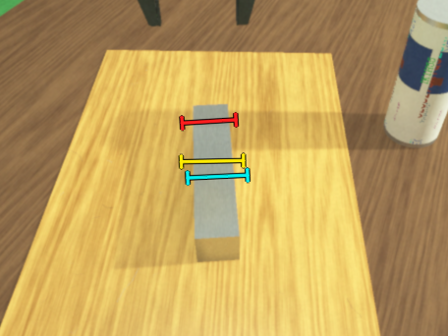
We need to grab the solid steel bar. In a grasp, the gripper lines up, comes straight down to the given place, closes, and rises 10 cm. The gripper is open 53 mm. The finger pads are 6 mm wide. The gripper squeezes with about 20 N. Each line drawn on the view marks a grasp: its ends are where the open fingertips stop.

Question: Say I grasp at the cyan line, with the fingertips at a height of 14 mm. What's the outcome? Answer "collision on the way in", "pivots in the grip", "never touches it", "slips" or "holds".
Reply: holds
